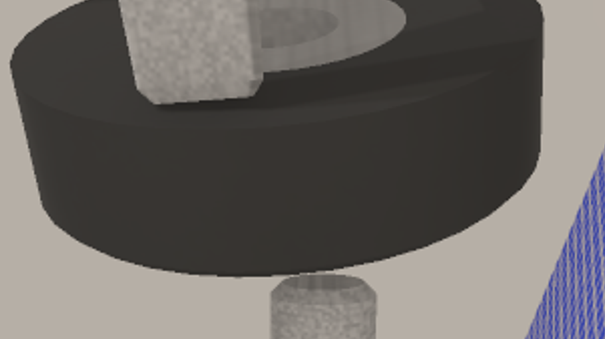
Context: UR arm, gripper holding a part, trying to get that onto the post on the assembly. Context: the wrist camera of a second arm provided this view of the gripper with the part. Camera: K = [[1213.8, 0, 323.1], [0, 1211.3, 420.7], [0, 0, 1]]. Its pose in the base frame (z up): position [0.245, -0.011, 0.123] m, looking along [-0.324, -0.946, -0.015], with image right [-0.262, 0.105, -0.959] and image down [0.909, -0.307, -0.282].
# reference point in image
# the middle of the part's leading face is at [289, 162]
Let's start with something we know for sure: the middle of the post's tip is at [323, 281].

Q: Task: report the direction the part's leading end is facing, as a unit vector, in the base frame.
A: [0.53, -0.79, -0.31]
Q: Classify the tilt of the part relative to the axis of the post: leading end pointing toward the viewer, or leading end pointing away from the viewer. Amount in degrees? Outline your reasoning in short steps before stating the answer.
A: If it were straight, the part would be seen about 84° from end-on
It's seen about 67° from end-on
Its back end leans 84 - 67 = 17° toward the viewer, so its leading end points away from the viewer
=> Away, 17 degrees
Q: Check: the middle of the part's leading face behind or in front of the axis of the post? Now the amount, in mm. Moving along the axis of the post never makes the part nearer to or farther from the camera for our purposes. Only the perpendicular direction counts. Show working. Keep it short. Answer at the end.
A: Leading end at [289, 162], post at [323, 281]
Gap along the axis ≈ 10.4 mm
Pushed straight on, it lands at [289, 292]
Its miss has a component of 10.4 px toward the viewer
Scale that way ≈ 2.44 px/mm
Offset = 10.4 / 2.44 = 4.3 mm
=> In front, 4.3 mm
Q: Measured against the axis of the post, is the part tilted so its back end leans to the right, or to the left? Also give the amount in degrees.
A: Left, 5 degrees
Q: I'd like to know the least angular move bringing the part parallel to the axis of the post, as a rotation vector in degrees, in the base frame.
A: [2, -6, 17]
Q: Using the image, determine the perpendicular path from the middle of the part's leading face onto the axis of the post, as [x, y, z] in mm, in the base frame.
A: [-3.2, -3.2, -2.3]
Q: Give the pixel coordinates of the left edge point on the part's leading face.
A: [45, 181]
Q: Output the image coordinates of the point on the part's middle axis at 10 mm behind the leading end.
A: [276, 35]
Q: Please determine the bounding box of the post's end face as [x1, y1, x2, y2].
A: [282, 273, 364, 290]
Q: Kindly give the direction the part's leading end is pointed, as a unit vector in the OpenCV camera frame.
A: [0.08, 0.81, 0.58]
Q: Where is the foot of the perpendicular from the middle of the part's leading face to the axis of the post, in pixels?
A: [323, 156]
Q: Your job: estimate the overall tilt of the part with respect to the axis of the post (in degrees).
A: 18 degrees
